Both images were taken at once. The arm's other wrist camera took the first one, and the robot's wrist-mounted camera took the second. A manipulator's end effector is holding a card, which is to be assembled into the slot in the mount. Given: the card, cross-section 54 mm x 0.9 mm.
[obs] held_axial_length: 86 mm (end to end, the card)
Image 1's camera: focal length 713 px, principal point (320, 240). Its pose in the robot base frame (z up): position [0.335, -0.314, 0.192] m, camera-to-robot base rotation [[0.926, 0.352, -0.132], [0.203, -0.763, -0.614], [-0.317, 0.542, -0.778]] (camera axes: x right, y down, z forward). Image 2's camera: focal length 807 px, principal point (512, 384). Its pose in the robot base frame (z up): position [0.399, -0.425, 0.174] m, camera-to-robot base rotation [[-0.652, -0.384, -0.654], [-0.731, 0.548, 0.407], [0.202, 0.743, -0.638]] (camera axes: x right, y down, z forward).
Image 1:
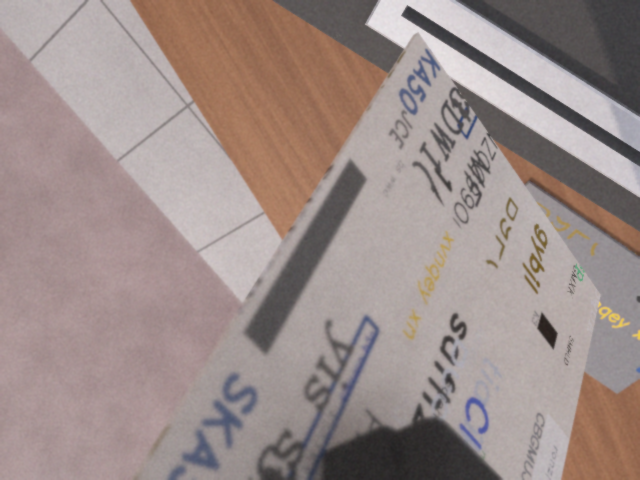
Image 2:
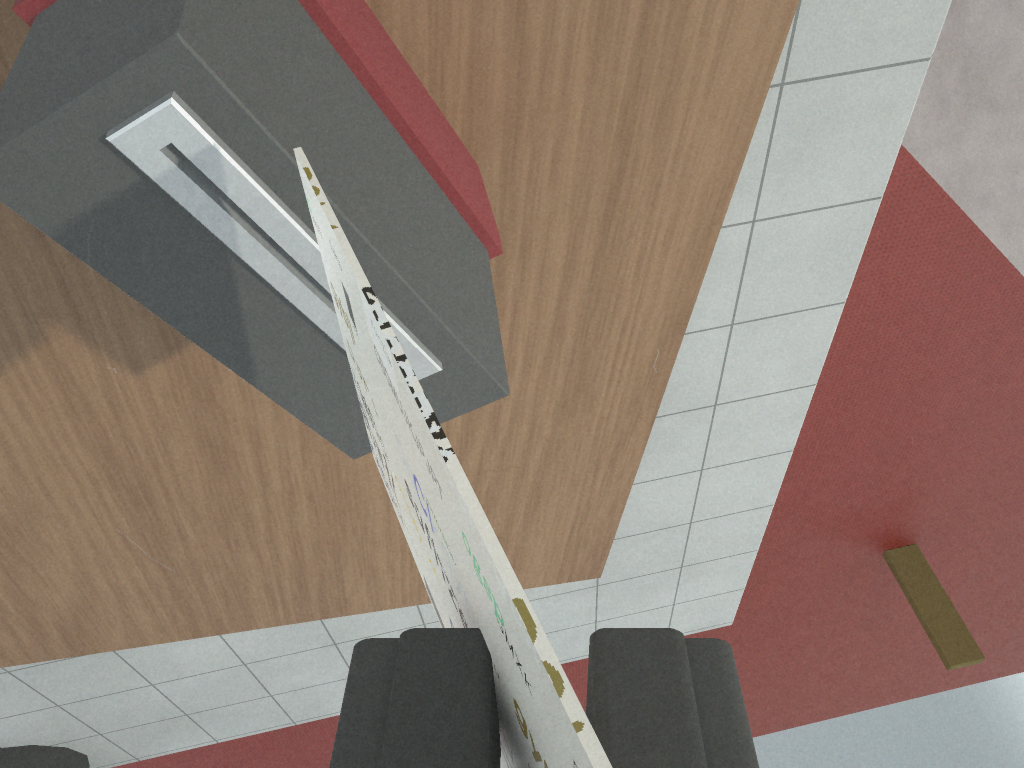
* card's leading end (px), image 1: (515, 175)
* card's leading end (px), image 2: (343, 327)
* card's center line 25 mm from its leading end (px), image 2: (395, 450)
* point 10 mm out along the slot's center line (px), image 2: (301, 324)
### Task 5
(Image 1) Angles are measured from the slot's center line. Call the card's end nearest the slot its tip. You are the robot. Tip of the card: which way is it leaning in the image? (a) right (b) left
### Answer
a
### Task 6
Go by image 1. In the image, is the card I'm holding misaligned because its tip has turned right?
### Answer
Yes
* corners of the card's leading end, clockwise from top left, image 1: (419, 42), (424, 39), (597, 288), (591, 289)
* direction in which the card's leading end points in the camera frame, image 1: [0.40, -0.68, 0.62]
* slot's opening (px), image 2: (303, 276)
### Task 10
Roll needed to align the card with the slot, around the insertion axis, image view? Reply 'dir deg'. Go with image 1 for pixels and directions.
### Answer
ccw 26
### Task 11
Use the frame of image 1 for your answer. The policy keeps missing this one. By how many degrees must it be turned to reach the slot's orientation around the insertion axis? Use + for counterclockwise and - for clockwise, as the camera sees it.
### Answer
26°
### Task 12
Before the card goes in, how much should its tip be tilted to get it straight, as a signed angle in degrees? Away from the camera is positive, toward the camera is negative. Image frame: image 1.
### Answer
+16°
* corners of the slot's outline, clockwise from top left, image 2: (161, 151), (173, 144), (406, 366), (397, 371)
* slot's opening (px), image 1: (546, 100)
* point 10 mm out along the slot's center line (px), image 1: (545, 121)
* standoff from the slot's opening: 15.2 mm
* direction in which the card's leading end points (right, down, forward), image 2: [-0.39, -0.62, 0.68]
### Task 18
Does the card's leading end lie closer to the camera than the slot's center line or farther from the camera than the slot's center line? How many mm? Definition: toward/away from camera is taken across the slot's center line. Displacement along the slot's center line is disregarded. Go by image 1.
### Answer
7.0 mm farther
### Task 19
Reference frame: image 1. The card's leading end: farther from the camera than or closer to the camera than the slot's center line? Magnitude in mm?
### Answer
7.0 mm farther
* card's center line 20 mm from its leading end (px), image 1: (481, 267)
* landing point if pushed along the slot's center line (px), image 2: (343, 252)
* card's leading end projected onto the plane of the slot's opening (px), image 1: (520, 139)
